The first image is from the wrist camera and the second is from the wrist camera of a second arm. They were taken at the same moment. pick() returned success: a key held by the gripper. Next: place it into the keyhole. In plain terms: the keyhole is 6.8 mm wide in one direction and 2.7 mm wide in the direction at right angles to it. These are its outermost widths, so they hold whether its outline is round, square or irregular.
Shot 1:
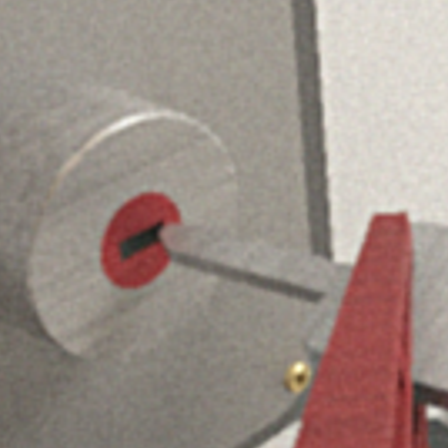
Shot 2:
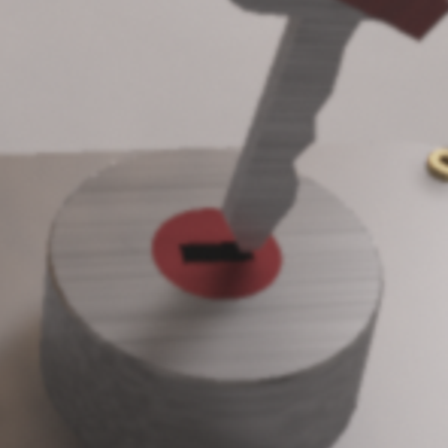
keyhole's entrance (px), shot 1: (141, 240)
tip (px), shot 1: (165, 235)
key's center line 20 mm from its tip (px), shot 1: (306, 274)
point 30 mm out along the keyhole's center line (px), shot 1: (330, 327)
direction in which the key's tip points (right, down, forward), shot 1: [-0.89, -0.21, 0.40]
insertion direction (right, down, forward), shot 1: [-0.81, -0.30, 0.51]
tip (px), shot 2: (246, 242)
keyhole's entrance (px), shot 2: (216, 252)
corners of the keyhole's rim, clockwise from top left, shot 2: (178, 243), (249, 240), (255, 261), (183, 264)
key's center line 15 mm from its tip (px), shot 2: (294, 109)
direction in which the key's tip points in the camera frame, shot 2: [-0.26, 0.84, 0.47]
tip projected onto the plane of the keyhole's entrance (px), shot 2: (244, 252)
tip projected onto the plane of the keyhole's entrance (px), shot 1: (159, 232)

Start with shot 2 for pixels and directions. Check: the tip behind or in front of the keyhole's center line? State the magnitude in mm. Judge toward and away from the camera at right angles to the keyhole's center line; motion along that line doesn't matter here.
1 mm behind

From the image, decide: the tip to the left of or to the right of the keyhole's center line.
right

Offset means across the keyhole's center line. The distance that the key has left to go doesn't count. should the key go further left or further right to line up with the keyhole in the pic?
further left

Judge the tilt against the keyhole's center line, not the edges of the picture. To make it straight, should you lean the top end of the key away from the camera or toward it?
toward

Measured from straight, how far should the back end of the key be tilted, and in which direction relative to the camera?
4°, toward the camera

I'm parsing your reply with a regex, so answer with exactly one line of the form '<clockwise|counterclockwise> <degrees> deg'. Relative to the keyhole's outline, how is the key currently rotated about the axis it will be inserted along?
counterclockwise 8 deg

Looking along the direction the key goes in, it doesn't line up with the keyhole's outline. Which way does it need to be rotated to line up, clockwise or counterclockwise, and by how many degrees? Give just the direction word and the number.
clockwise 8
